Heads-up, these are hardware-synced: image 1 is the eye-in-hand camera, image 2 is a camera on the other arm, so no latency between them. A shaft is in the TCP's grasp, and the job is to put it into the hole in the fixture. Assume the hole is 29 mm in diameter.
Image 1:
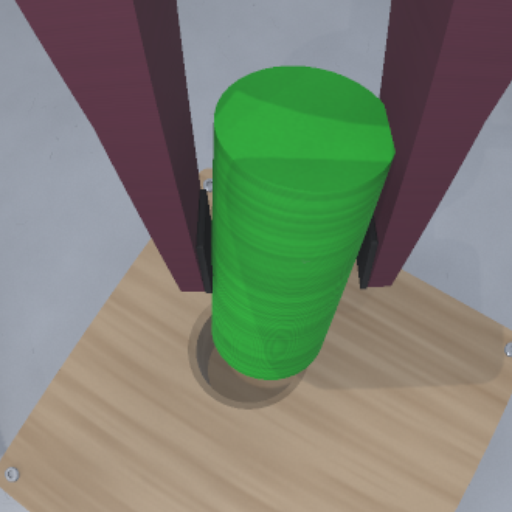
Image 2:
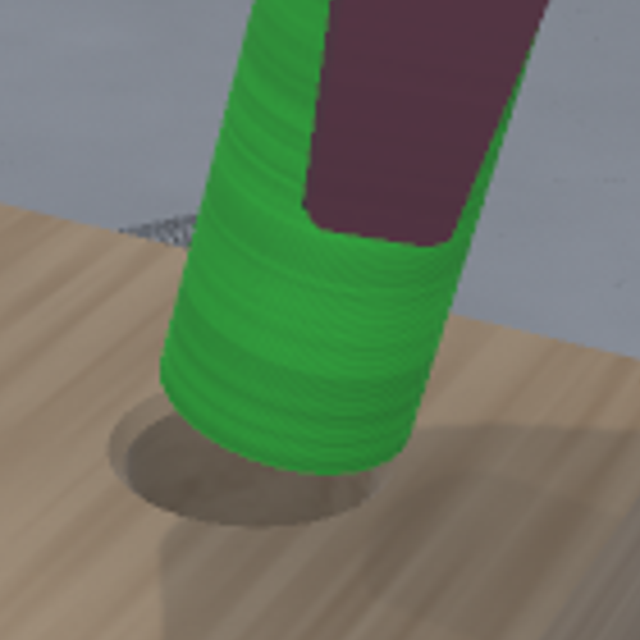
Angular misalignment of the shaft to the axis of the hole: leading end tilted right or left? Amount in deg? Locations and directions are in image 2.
Left, 13 deg

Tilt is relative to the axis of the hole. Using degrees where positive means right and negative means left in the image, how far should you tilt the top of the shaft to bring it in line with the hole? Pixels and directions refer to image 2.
-13°

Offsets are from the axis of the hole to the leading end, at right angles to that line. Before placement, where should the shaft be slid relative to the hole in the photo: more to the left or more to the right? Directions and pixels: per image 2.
It should be slid more to the left.

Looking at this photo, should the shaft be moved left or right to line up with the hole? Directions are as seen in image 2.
It should be moved left.

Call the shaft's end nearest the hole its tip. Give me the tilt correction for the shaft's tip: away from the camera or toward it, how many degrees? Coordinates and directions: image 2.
Toward the camera, 5°

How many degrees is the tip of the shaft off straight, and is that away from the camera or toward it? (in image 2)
5°, away from the camera

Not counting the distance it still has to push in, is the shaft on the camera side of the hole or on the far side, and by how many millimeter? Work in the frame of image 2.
On the camera side, 5.0 mm.

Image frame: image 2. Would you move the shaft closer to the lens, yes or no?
No
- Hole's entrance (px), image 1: (248, 348)
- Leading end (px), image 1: (268, 327)
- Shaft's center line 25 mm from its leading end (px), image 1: (278, 274)
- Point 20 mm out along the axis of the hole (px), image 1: (245, 329)
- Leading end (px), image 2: (286, 392)
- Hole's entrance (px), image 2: (252, 447)
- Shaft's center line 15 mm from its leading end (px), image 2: (319, 278)
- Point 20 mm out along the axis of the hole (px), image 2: (255, 288)
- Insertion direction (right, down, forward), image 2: [0.00, 0.94, 0.33]
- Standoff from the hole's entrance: 9.9 mm
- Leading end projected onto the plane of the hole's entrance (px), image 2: (284, 471)
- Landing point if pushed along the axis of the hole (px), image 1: (268, 336)
